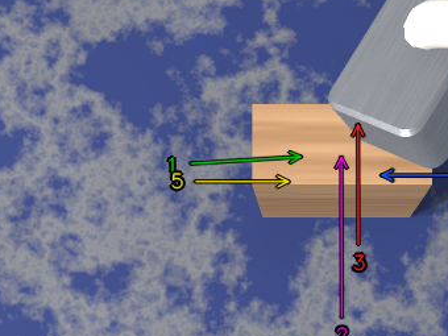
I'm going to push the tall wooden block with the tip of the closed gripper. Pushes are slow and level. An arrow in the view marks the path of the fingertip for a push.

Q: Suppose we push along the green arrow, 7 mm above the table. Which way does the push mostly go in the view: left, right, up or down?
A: right

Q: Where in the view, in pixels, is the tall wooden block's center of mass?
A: (338, 166)

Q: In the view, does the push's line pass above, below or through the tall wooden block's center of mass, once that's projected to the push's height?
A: Above it

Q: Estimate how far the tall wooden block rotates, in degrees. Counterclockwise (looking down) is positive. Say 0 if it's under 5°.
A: -33
